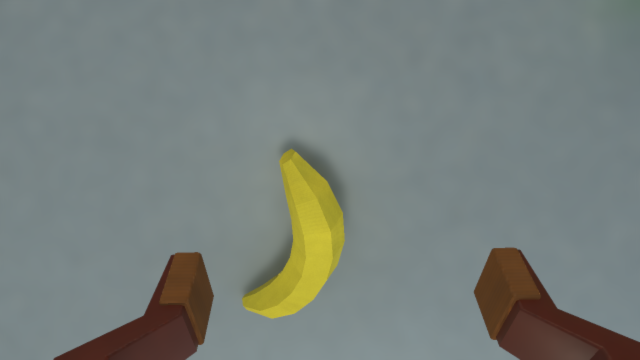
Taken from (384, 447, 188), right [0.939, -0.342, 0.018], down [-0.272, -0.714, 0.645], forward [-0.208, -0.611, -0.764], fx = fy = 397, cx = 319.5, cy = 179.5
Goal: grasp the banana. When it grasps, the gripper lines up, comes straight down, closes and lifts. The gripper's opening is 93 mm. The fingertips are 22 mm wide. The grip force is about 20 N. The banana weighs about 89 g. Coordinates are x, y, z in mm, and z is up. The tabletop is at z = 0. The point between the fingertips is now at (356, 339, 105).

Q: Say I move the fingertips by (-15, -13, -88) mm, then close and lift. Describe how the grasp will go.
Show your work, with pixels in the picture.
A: Open fingertips: (229, 159) and (402, 157)
Their height above the table: 17 mm
Way in: clear.
Between the pads: nothing. They close 3 mm short of it.
Answer: The fingers miss it, and close on air.

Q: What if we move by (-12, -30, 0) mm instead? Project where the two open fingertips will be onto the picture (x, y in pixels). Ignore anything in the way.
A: (220, 326) and (456, 322)

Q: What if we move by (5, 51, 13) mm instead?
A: (105, 192) and (500, 187)
